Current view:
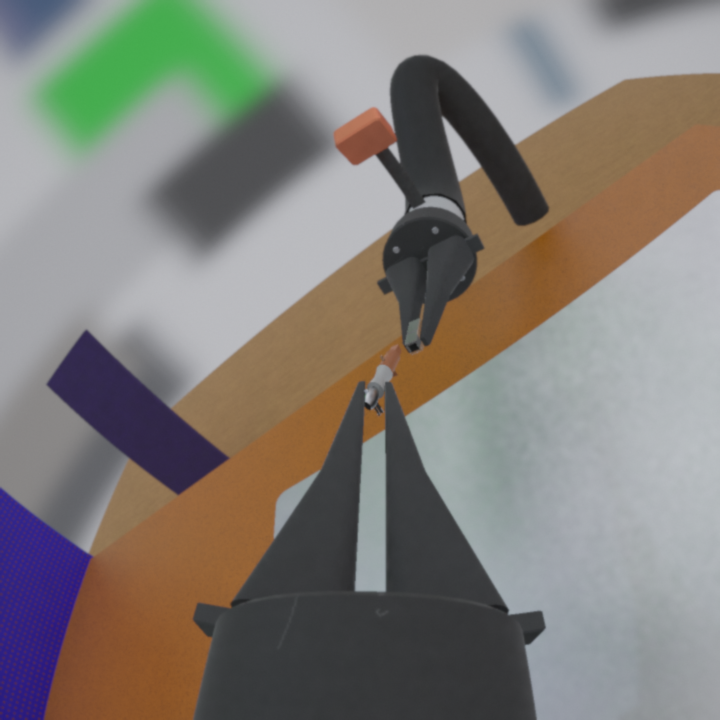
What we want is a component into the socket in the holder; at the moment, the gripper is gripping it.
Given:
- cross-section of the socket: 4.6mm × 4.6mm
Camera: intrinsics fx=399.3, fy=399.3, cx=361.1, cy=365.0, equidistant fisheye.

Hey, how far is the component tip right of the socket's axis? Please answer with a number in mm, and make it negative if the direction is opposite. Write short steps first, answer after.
Leading end at [396, 348], socket at [413, 347]
Gap along the axis ≈ 0.5 mm
Pushed straight in, it lands at [396, 348]
Its miss has a component of 16.4 px left
Scale that way ≈ 1.93 px/mm
Offset = 16.4 / 1.93 = 8.5 mm
=> -8.5

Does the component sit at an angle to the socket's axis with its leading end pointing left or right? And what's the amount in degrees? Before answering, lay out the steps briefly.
Leading end at [396, 348]
50 mm back along its center line: [369, 402]
If it were straight, that would be at [380, 415]
The difference has a component of 13.5 px left
At about 2.38 px/mm, that's 13.5 / 2.38 = 5.7 mm
Its rear end leans asin(5.7 / 50) = 7° that way, so its leading end points right
=> Right, 7 degrees

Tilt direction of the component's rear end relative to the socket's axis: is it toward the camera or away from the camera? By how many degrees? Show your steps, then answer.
Leading end at [396, 348]
50 mm back along its center line: [369, 402]
If it were straight, that would be at [380, 415]
The difference has a component of 8.8 px toward the camera
At about 1.7 px/mm, that's 8.8 / 1.7 = 5.2 mm
Its rear end leans asin(5.2 / 50) = 6° that way, so its leading end points away from the camera
=> Toward, 6 degrees

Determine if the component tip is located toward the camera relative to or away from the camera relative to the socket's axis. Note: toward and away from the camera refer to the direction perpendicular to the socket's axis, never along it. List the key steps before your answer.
Leading end at [396, 348], socket at [413, 347]
Gap along the axis ≈ 0.5 mm
Pushed straight in, it lands at [396, 348]
Its miss has a component of 4.1 px away from the camera
Scale that way ≈ 1.58 px/mm
Offset = 4.1 / 1.58 = 2.6 mm
=> Away

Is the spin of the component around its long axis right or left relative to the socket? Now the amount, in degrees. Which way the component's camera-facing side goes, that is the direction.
Hard to tell from this view: somewhere between 30 degrees left and 6 degrees right. A closer look or another angle would help.

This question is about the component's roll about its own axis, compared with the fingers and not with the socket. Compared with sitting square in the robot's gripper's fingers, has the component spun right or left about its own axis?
Left
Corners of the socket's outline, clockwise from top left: [407, 345], [415, 342], [419, 349], [412, 352]
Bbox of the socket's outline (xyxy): [407, 342, 419, 352]
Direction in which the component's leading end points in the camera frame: [0.30, -0.48, 0.82]
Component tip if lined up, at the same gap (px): [413, 348]
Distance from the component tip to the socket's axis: 8.9 mm
